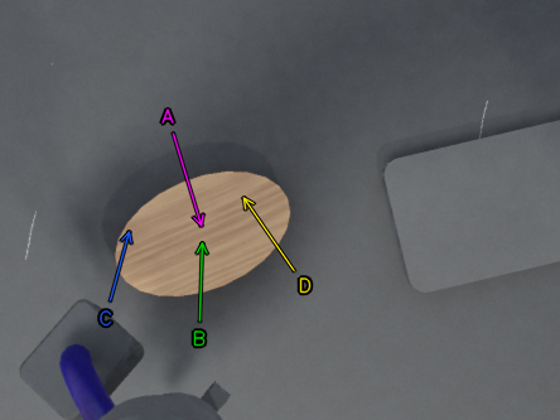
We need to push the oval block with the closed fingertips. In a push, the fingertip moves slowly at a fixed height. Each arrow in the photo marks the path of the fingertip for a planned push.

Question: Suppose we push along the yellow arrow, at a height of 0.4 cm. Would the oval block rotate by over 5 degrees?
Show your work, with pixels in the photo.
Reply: The push goes from [294, 270] to [244, 198].
In the photo, it goes mostly up.
The center of mass is at [202, 233].
The push's line passes right of the center of mass.
Pushing up, right of the center of mass, turns it counterclockwise.
Answer: Yes.
